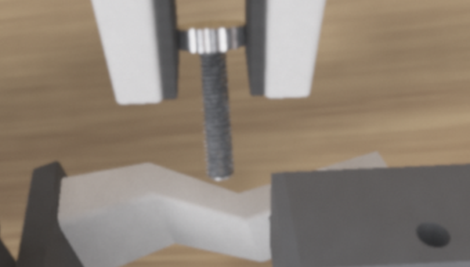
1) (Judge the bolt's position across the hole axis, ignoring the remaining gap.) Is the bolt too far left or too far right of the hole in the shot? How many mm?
Left, 29.1 mm

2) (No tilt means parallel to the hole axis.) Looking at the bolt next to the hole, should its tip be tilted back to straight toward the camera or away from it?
Its tip should be tilted back away from the camera.

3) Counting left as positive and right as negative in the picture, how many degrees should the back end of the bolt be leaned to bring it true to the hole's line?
-6°

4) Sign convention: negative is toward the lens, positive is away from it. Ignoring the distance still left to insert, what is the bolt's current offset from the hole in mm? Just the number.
0.6
